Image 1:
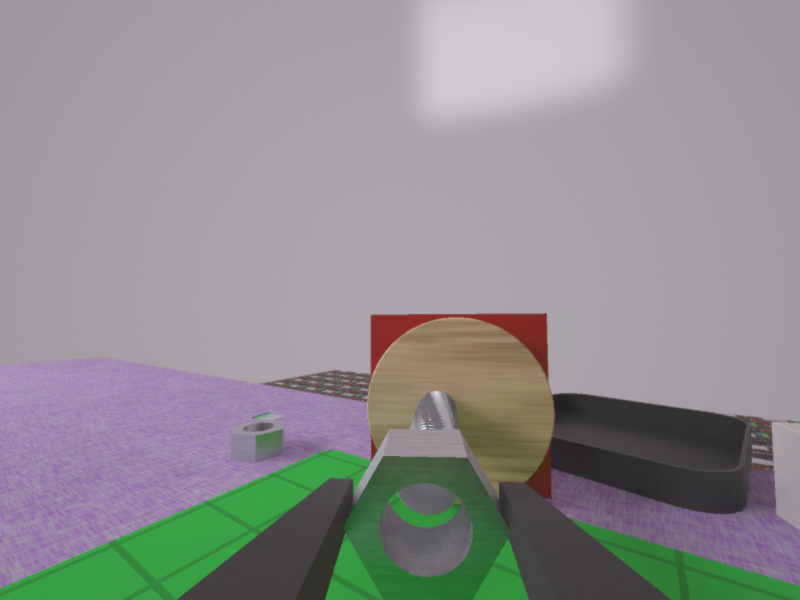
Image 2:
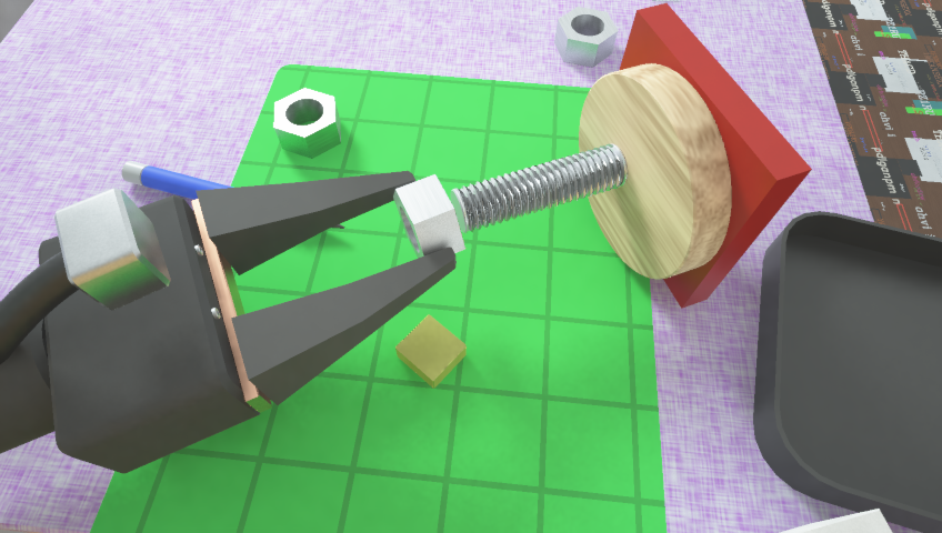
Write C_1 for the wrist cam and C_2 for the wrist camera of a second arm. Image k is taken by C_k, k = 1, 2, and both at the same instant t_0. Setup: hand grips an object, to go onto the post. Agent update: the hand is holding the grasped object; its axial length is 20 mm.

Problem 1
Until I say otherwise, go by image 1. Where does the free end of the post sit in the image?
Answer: (427,481)
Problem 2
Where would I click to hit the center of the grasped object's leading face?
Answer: (425,489)
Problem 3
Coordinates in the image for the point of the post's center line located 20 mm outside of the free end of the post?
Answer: (422,514)
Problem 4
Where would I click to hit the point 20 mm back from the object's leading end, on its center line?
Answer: (425,529)
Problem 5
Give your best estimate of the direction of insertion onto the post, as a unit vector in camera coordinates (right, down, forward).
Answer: [0.15, 0.04, 0.99]
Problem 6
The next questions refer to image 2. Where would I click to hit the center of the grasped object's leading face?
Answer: (447,214)
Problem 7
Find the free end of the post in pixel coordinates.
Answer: (457,211)
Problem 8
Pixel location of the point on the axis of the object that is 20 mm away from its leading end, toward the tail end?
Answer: (410,229)
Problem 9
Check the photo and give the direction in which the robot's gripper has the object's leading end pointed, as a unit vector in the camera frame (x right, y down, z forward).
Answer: [0.91, -0.38, 0.19]
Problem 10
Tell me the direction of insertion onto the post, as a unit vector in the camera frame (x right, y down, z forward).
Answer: [0.94, -0.30, 0.19]
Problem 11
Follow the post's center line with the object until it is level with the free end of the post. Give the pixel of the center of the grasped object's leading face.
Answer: (457,211)
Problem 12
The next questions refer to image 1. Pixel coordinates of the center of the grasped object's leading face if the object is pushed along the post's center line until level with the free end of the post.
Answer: (426,481)
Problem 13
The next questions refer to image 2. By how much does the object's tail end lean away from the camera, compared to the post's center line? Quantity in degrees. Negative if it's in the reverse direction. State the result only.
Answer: -1
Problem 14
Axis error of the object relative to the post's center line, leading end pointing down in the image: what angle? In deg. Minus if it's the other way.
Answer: -5
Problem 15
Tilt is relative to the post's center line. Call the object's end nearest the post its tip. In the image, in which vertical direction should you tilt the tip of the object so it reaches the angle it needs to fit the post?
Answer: Down
